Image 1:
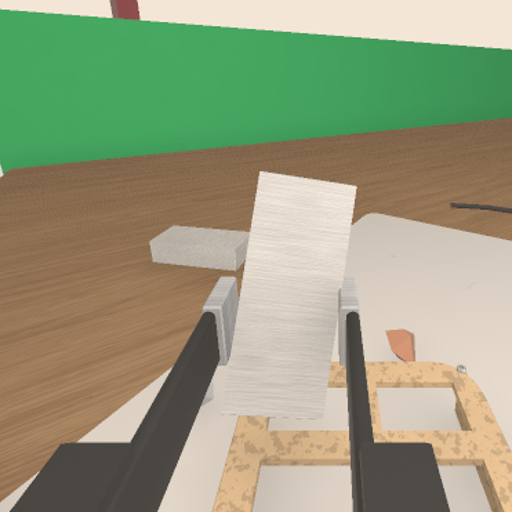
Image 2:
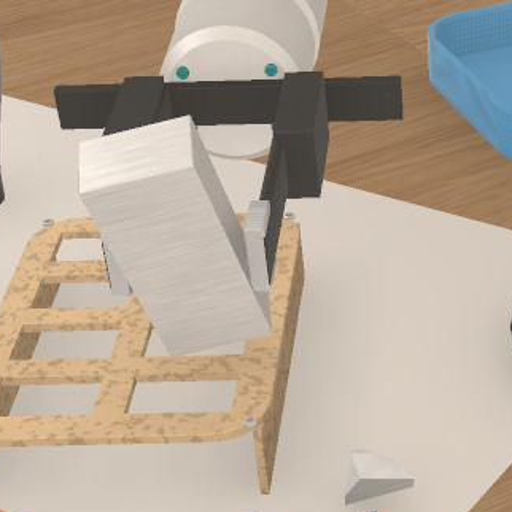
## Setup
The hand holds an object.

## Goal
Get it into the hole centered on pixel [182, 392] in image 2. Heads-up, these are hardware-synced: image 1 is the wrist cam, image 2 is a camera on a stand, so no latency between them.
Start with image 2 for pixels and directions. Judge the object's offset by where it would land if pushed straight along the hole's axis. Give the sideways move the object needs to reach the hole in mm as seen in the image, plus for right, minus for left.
-17 mm
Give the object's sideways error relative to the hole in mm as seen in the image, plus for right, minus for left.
+17 mm
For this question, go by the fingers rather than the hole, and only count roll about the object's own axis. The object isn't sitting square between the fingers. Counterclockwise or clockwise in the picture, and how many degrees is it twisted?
Counterclockwise, 8.6°
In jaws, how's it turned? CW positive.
-8.6°
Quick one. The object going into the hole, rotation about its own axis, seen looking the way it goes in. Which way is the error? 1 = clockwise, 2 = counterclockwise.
2
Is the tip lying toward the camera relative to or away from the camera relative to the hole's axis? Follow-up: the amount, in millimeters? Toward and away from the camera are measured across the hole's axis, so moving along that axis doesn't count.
away, 11 mm
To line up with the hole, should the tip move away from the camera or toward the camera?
toward
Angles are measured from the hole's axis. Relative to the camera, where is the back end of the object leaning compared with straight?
Toward the camera
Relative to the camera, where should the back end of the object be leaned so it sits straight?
Away from the camera
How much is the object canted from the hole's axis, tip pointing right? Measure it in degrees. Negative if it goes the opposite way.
12.5
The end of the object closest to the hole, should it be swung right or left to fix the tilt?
It should be swung left.
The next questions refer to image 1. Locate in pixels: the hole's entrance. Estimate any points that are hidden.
(312, 404)
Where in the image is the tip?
(273, 398)
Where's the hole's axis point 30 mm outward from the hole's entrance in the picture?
(311, 349)
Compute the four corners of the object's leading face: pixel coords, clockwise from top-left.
(230, 379), (316, 385), (322, 420), (220, 415)
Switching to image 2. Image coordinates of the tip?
(220, 321)
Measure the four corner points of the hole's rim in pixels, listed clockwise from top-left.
(135, 374), (239, 372), (231, 411), (123, 413)
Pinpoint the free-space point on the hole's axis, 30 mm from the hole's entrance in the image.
(170, 320)
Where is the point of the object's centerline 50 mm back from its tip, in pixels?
(173, 229)
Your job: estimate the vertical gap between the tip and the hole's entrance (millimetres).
20 mm
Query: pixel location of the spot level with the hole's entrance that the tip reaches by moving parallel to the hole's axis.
(227, 368)
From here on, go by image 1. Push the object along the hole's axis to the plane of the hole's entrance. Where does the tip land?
(276, 436)
